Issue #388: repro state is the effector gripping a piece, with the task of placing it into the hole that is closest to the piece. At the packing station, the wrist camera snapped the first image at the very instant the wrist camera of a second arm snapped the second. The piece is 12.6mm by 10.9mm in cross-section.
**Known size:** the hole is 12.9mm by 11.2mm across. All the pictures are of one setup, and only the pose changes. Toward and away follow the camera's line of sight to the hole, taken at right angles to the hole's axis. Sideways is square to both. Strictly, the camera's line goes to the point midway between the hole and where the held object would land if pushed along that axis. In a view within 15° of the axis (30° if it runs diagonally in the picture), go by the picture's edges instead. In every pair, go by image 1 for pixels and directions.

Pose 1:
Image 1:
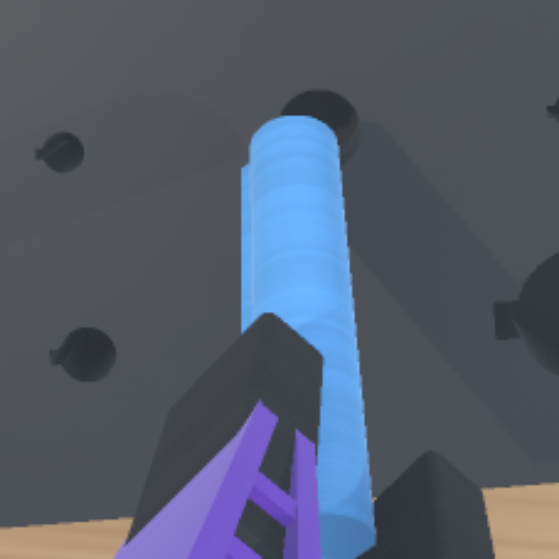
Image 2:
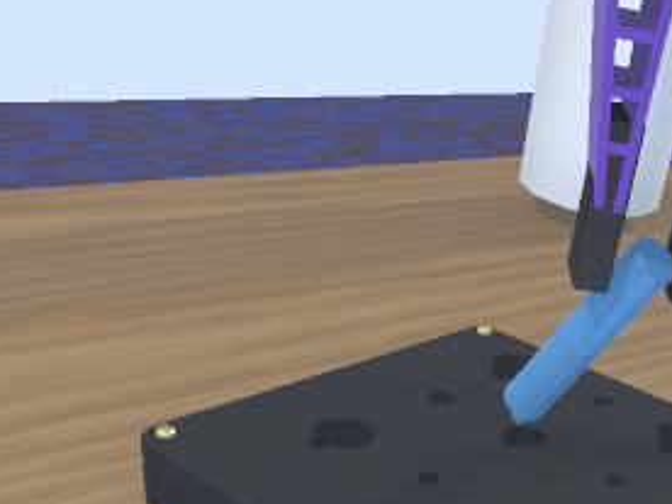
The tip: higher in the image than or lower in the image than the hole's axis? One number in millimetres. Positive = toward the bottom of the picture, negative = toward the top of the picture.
0.5
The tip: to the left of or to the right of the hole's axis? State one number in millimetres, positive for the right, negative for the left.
-2.9
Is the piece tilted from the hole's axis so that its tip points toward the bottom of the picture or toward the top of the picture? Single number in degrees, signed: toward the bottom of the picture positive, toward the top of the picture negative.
-33
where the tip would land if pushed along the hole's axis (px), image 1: [296, 134]
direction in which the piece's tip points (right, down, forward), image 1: [-0.07, -0.66, 0.75]
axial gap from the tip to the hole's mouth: 10.1 mm

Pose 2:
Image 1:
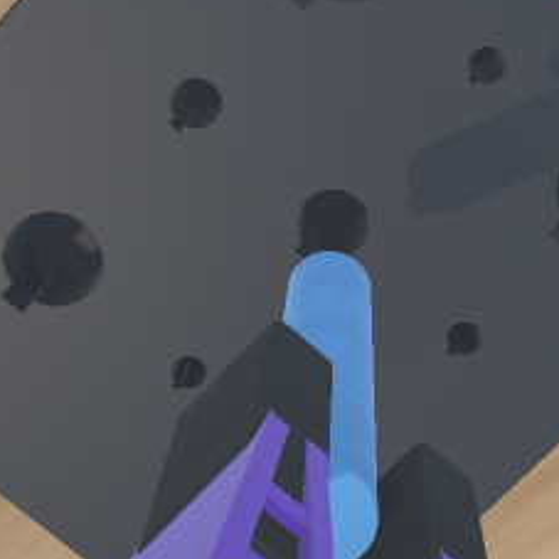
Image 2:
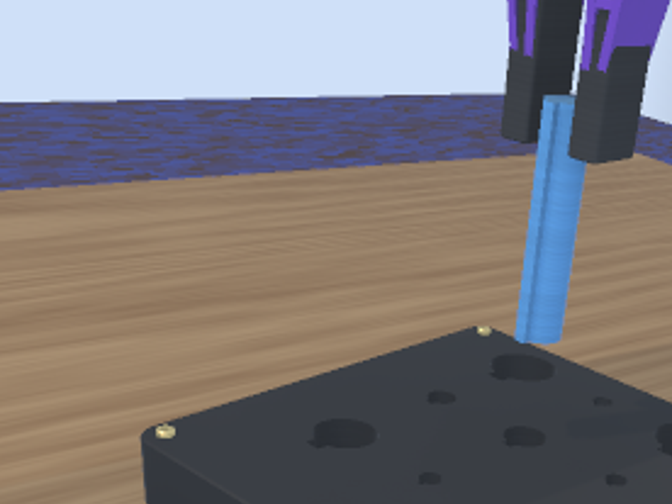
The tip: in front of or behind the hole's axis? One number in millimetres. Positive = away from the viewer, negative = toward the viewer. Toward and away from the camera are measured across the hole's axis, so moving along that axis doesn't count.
0.0
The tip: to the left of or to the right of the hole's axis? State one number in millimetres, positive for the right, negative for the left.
0.0
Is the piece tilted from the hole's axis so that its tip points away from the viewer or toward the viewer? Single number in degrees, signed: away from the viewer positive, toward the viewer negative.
0
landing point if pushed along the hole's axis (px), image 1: [333, 223]
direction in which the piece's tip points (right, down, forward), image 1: [0.01, -0.23, 0.97]
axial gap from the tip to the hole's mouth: 26.8 mm

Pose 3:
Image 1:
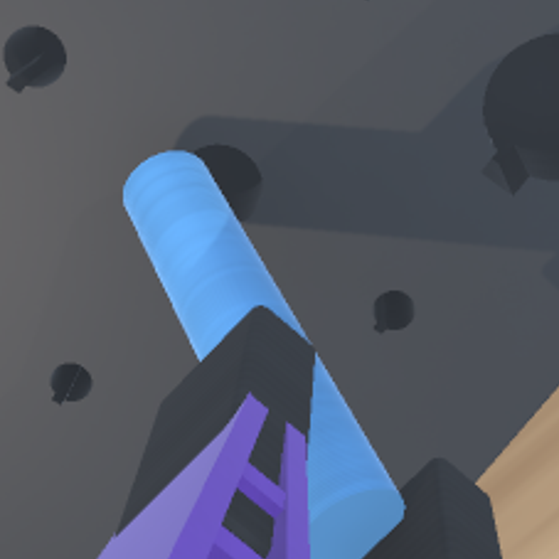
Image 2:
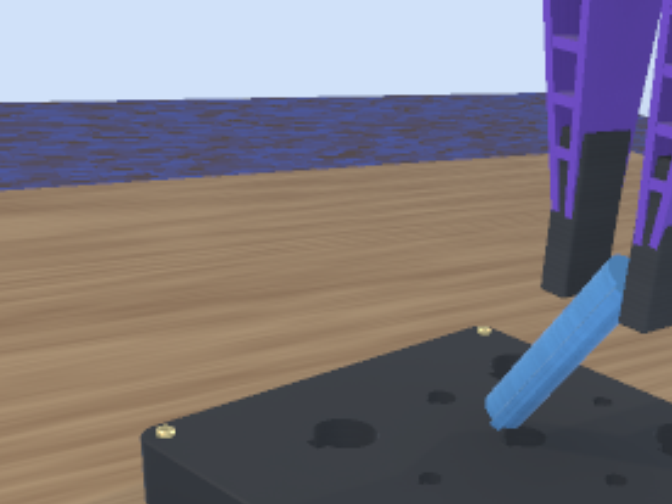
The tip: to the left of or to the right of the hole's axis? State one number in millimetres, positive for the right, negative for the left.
-5.9
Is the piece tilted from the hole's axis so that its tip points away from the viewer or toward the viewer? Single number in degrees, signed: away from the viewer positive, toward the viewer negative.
-9
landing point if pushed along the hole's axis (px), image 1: [173, 174]
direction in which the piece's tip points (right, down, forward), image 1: [-0.43, -0.54, 0.72]
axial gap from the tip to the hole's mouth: 5.7 mm

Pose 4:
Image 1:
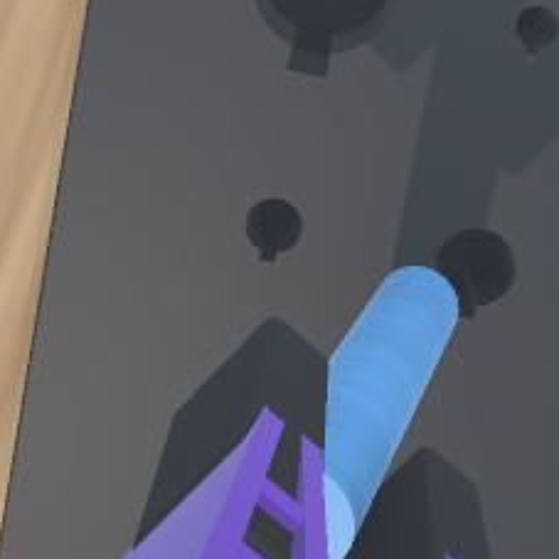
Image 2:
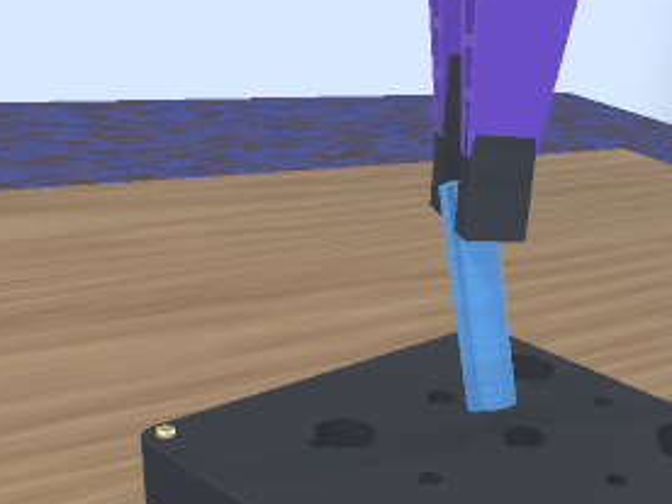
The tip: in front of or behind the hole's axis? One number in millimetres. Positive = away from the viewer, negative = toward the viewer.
0.8
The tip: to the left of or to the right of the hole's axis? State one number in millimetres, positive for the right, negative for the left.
-8.6
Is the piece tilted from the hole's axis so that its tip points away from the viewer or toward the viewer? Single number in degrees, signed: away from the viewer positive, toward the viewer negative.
5
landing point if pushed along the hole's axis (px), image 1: [414, 284]
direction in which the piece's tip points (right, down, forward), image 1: [0.26, -0.20, 0.94]
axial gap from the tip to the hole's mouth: 7.3 mm

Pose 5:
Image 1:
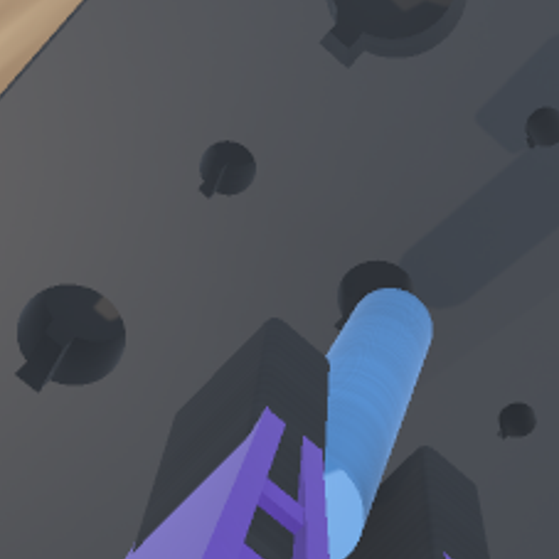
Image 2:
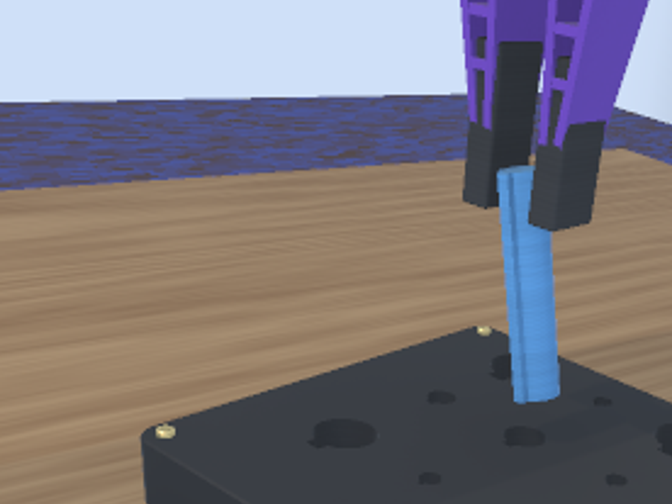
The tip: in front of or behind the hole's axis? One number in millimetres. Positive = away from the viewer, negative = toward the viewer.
-0.4
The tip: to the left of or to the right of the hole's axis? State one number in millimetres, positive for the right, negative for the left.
1.8
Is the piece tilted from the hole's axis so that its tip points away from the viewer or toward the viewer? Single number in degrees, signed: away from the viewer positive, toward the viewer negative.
7
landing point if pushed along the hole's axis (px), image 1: [389, 294]
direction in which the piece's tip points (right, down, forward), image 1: [0.19, -0.13, 0.97]
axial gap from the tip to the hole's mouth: 11.5 mm

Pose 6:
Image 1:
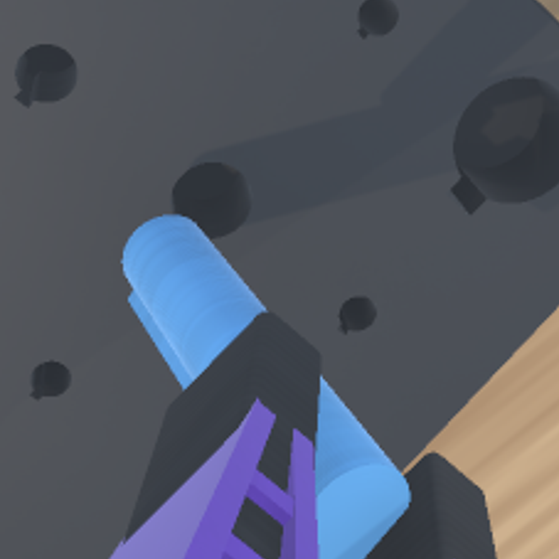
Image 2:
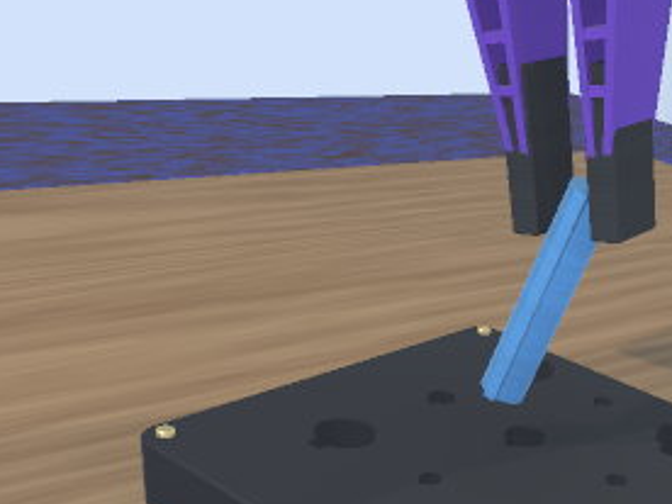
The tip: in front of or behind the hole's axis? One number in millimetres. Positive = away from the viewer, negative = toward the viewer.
0.9
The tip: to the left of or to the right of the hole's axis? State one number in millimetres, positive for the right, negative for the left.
-7.3
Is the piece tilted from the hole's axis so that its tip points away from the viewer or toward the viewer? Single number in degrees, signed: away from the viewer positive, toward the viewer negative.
-7
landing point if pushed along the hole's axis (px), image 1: [159, 216]
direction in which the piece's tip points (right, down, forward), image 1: [-0.46, -0.34, 0.82]
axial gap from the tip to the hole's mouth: 12.7 mm
